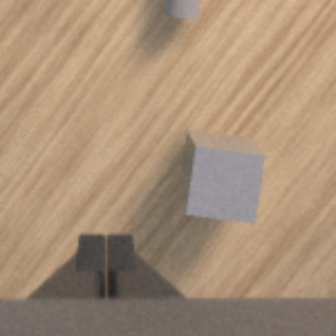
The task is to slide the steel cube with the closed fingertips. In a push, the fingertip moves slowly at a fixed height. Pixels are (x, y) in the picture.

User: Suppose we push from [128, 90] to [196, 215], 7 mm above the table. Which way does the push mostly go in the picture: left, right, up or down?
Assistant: down

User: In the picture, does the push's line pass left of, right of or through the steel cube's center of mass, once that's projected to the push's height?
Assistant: Left of it

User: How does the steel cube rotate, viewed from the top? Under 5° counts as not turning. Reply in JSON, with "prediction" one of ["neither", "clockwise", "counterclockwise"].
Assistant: {"prediction": "counterclockwise"}
